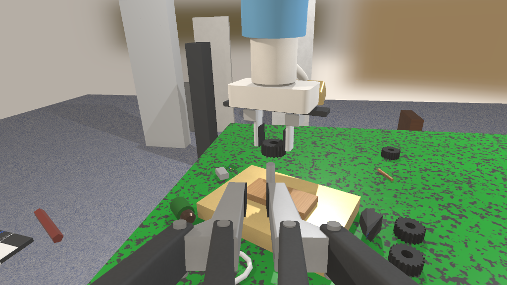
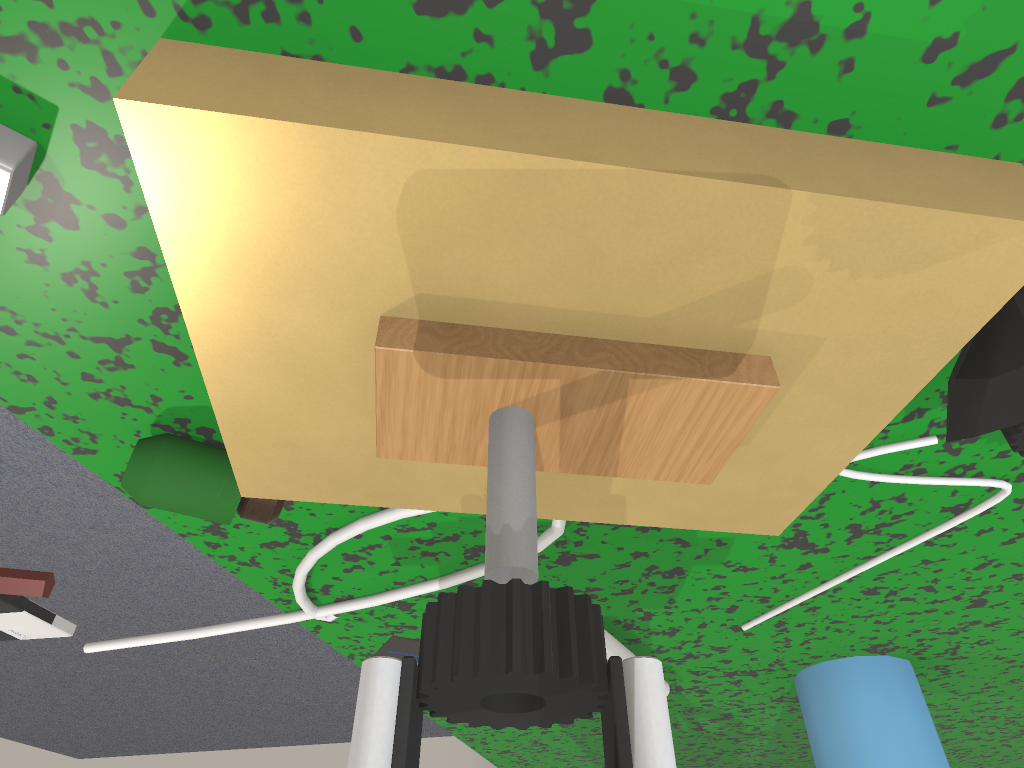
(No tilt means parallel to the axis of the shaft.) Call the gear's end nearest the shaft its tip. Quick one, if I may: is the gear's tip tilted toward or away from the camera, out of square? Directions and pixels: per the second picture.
Away
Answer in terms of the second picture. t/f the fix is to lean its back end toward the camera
false
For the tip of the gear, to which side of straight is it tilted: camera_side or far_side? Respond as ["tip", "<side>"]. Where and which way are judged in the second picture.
["tip", "far_side"]
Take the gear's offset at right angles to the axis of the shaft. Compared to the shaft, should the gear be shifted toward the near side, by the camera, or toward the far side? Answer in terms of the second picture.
Toward the far side, 9.7 mm.
